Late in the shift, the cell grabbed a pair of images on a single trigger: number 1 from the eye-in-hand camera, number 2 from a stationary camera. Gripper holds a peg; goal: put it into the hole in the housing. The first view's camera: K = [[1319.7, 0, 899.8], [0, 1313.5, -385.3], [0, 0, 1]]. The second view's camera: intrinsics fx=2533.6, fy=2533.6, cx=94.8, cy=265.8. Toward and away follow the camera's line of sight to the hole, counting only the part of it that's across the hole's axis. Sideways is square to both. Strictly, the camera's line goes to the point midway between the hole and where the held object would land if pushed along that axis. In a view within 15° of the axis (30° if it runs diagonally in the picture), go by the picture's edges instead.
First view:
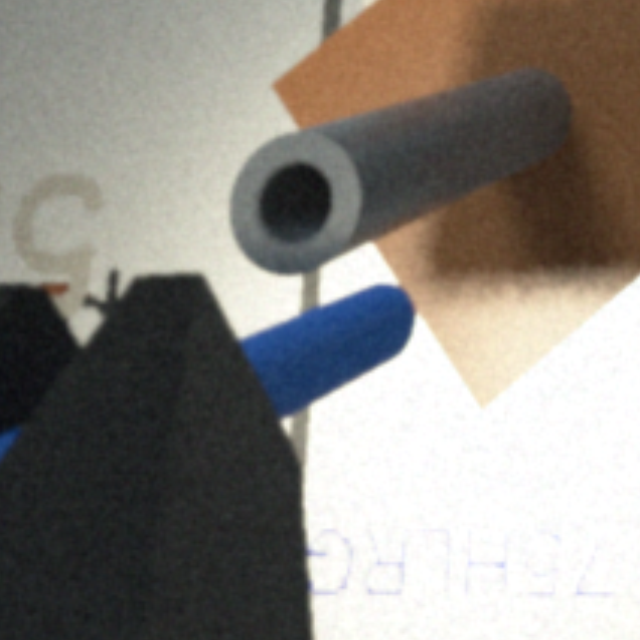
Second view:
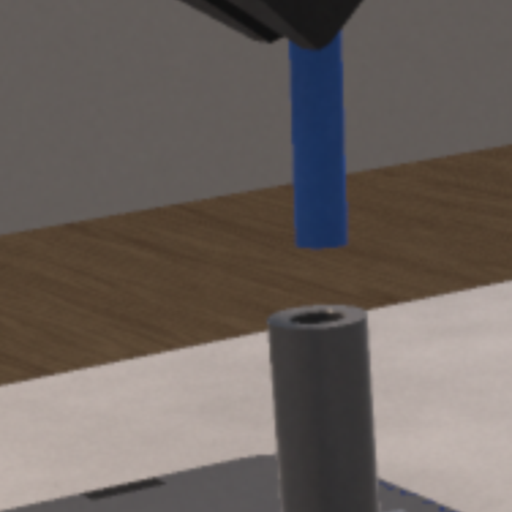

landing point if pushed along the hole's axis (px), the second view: (328, 346)
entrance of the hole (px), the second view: (317, 316)
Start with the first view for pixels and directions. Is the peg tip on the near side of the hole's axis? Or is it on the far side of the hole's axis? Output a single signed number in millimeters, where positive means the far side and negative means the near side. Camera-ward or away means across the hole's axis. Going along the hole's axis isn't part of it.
-8
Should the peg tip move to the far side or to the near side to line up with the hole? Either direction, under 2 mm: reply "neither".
far side
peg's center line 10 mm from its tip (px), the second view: (318, 134)
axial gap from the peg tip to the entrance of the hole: 10 mm
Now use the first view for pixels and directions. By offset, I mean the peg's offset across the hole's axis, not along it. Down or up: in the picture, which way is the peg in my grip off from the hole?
down
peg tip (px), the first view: (379, 323)
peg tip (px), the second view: (321, 244)
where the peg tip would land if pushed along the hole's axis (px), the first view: (442, 284)
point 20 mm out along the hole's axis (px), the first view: (111, 272)
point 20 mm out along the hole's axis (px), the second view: (303, 109)
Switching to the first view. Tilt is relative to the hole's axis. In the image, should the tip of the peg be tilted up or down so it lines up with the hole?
up
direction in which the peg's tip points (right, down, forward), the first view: [0.09, 0.29, 0.95]
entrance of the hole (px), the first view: (294, 203)
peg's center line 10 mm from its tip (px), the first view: (294, 364)
